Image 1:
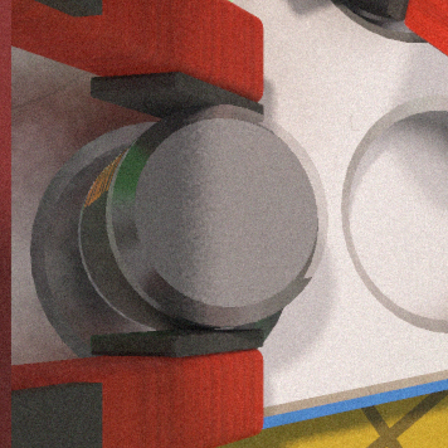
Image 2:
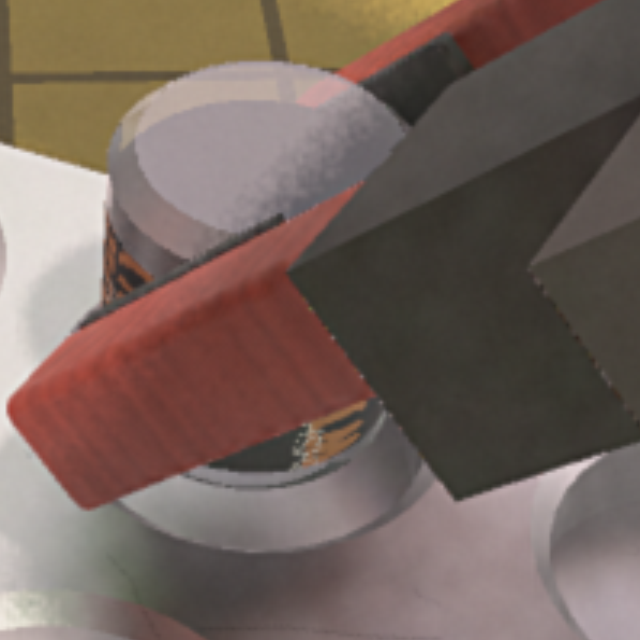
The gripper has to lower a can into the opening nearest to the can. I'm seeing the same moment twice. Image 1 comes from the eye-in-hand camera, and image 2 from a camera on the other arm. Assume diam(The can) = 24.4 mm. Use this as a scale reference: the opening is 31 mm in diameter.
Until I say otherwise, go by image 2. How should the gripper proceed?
It's lined up and straight, so push it straight in.
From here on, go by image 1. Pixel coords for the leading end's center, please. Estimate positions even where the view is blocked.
[171, 238]
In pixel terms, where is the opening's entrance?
[168, 254]
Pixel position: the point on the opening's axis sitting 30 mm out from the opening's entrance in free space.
[235, 236]
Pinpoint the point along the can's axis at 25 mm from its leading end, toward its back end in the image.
[223, 214]
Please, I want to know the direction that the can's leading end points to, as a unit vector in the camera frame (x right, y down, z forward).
[-0.38, 0.06, 0.92]
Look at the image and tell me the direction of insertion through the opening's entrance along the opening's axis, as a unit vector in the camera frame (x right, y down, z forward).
[-0.39, 0.04, 0.92]
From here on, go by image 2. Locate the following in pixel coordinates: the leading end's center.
[241, 394]
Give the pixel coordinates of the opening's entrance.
[251, 396]
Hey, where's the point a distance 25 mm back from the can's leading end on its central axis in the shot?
[269, 167]
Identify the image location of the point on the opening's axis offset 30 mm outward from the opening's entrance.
[286, 114]
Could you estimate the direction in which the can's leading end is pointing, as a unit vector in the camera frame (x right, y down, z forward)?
[-0.01, 0.66, 0.75]
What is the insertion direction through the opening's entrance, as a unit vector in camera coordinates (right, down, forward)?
[-0.01, 0.68, 0.73]
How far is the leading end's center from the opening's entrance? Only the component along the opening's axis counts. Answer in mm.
1.9 mm
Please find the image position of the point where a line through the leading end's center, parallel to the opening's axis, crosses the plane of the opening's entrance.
[239, 410]
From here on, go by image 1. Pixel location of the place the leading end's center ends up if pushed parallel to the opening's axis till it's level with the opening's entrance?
[168, 239]
